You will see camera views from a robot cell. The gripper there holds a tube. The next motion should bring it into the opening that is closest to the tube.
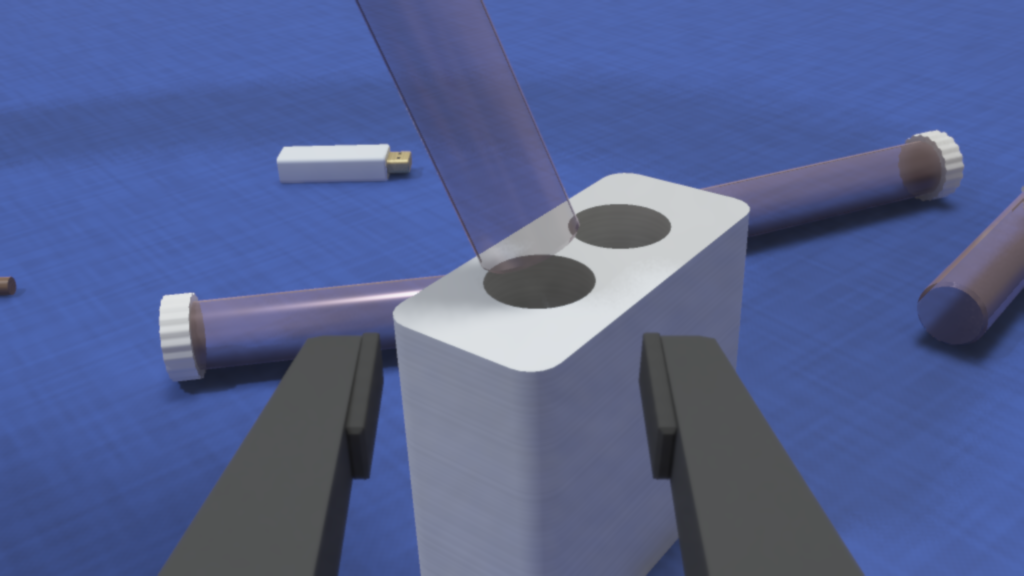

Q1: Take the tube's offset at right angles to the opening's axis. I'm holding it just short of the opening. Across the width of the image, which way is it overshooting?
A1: To the left.
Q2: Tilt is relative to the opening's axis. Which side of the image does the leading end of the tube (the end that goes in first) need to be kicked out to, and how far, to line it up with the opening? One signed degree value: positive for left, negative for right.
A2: 22°
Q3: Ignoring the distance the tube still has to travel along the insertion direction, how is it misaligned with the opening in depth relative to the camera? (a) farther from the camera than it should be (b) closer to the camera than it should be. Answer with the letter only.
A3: a
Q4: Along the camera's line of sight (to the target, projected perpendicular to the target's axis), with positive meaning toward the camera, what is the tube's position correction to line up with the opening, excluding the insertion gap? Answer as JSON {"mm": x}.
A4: {"mm": 0.7}
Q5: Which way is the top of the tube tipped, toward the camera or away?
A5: away
